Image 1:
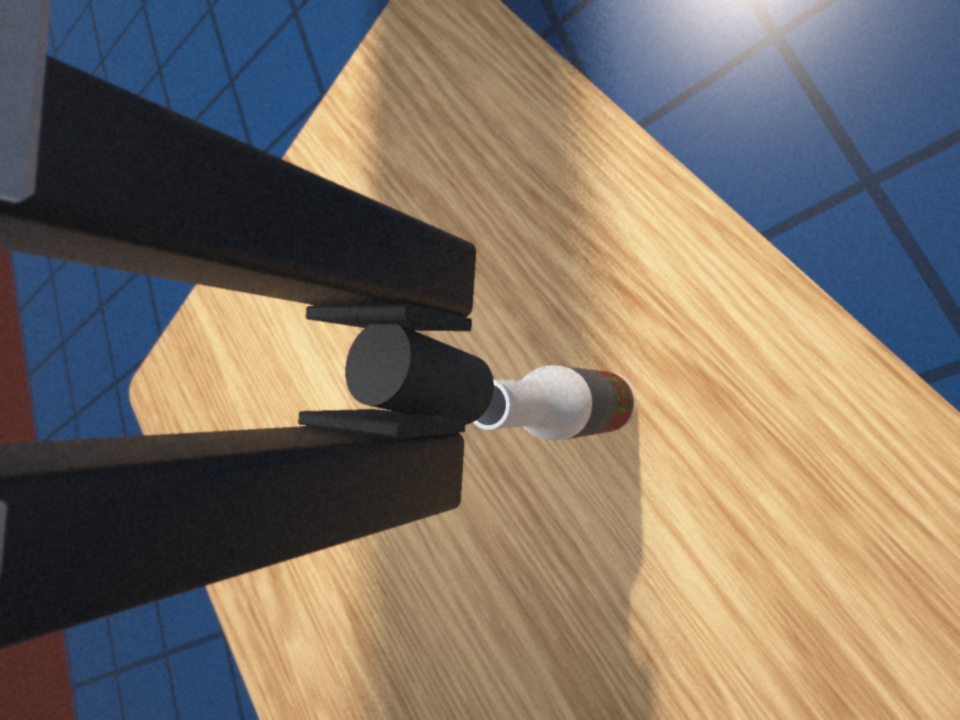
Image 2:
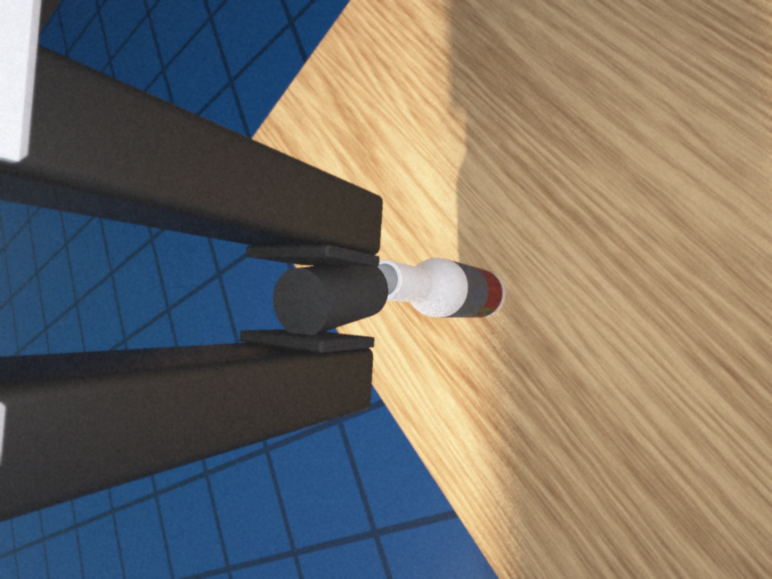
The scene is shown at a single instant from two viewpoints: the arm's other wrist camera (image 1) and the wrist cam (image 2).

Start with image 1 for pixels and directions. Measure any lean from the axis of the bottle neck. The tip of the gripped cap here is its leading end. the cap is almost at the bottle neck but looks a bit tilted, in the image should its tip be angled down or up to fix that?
its tip should be angled up.

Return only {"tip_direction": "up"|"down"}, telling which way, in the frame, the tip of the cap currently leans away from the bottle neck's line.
{"tip_direction": "down"}

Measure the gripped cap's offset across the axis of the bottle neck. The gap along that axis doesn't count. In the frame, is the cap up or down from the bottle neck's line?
It's up from the line in the frame.

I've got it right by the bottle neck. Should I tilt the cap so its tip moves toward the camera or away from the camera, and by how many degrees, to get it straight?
Tip away from the camera, 2°

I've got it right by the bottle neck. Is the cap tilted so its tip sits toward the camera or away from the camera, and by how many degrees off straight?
Tip toward the camera, 2°

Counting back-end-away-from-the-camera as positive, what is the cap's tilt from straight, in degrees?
2 degrees
